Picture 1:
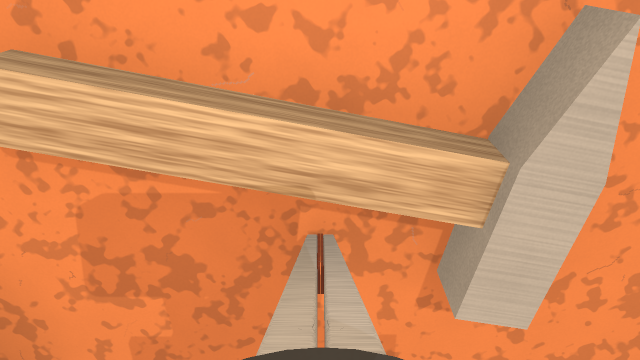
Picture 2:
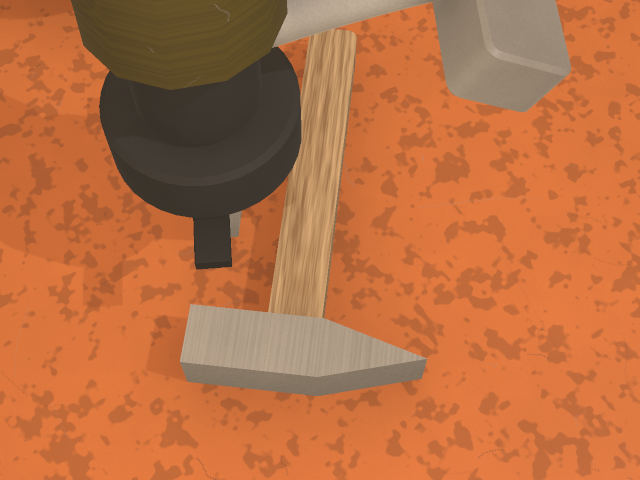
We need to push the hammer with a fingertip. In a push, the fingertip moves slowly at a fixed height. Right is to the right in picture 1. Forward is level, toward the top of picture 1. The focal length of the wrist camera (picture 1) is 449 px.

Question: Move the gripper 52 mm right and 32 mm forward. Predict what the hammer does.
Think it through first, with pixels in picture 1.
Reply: The push goes from [320, 246] to [488, 161].
In picture 1, it goes mostly right.
The center of mass is at [497, 197]. Projected to the push's height, it's at [489, 186].
The push's line passes above the center of mass.
Pushing right, above the center of mass, turns it clockwise.
Answer: It slides, and turns clockwise by about 35° (seen from above).

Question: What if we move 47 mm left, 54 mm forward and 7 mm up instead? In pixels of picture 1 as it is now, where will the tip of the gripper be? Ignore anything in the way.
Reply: [149, 98]
